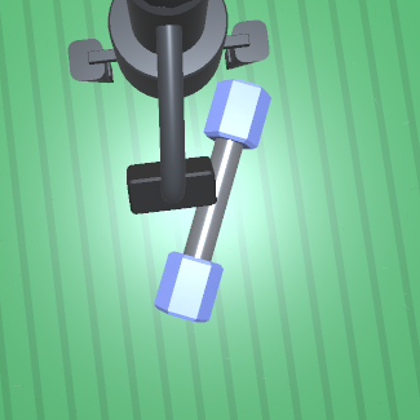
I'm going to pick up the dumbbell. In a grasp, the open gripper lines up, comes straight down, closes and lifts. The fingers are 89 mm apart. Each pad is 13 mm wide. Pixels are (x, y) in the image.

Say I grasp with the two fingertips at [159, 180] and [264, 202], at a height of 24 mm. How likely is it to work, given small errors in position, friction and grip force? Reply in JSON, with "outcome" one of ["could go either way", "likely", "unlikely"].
{"outcome": "could go either way"}
